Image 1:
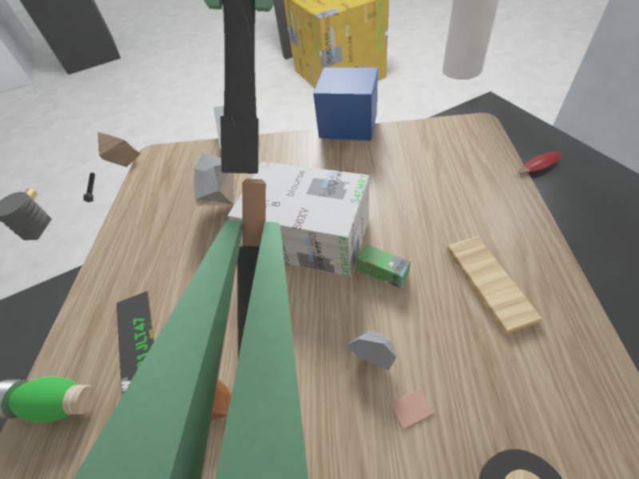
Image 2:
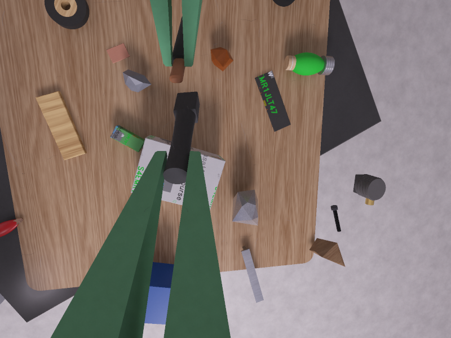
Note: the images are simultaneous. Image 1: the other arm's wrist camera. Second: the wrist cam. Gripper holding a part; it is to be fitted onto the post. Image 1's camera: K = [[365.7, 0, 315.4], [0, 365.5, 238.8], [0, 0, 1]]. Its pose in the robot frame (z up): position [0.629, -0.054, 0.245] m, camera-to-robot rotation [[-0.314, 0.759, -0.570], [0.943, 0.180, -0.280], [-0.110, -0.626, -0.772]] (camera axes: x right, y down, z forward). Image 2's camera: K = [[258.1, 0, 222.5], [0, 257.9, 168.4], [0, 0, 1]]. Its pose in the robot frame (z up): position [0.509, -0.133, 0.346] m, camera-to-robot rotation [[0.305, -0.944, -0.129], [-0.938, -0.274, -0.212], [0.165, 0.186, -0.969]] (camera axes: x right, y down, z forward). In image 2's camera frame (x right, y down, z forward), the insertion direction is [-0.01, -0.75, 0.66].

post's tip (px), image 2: (175, 80)
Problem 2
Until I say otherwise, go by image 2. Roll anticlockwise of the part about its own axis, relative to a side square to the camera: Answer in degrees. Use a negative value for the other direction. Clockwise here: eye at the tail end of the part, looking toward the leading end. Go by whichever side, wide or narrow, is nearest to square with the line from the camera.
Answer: 18.6
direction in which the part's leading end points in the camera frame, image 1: [-0.05, 0.96, 0.27]
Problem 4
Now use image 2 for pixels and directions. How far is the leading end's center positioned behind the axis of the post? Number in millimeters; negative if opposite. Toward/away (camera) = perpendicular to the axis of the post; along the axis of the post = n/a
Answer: 12.0
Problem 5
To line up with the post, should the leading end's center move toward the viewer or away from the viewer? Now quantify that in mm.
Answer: toward, 12.0 mm
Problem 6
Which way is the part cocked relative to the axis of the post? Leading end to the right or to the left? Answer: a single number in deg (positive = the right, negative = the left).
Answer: 1.0
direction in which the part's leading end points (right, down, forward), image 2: [0.00, -0.72, 0.69]
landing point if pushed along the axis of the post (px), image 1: (240, 176)
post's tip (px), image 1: (254, 178)
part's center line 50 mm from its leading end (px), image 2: (181, 142)
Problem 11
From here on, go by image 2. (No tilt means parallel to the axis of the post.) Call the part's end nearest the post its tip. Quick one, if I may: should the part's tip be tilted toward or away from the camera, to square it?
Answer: Toward
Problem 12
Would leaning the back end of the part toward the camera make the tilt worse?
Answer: Yes
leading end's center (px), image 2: (188, 99)
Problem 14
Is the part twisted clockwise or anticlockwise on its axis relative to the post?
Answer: anticlockwise
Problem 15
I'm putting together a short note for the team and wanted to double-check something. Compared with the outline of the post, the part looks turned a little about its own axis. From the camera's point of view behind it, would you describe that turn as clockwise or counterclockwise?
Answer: Counterclockwise
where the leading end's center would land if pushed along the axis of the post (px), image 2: (188, 97)
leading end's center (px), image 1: (240, 172)
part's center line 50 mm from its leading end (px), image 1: (239, 46)
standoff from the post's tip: 1.6 mm
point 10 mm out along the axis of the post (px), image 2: (174, 87)
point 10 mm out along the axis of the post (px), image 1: (254, 153)
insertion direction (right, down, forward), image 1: [-0.04, 0.97, 0.22]
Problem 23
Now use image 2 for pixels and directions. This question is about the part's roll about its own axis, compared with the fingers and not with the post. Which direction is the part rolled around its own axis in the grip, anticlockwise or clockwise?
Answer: anticlockwise
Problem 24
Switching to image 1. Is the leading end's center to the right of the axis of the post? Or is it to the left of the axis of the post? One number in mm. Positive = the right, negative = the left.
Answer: -5.5
